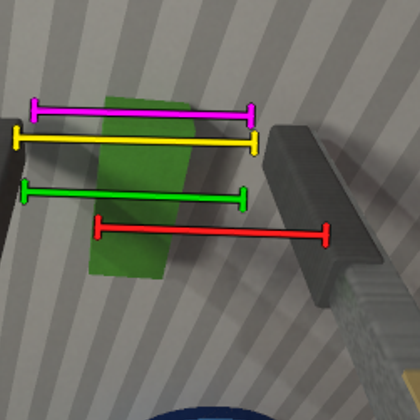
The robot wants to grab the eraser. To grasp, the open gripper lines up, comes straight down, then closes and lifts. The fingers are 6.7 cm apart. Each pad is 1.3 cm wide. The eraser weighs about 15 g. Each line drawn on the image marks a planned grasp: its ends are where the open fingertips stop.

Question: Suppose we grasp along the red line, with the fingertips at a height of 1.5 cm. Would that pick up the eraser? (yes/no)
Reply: no
